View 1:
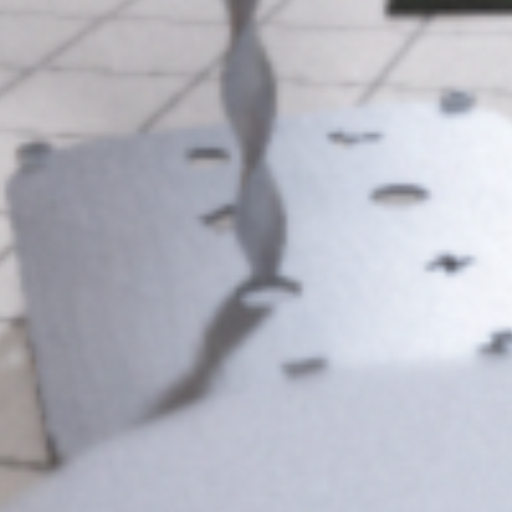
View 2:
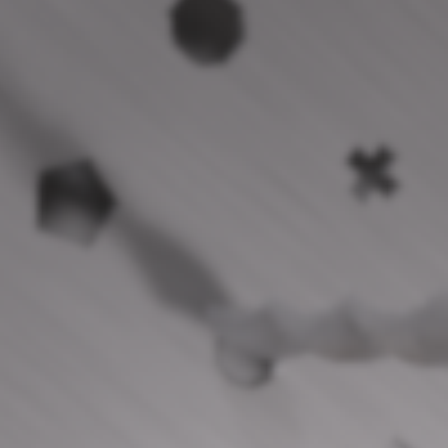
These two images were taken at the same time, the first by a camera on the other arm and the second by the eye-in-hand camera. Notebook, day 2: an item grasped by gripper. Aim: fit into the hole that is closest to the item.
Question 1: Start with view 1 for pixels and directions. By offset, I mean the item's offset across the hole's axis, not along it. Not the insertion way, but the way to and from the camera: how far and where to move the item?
3.7 mm closer to the camera
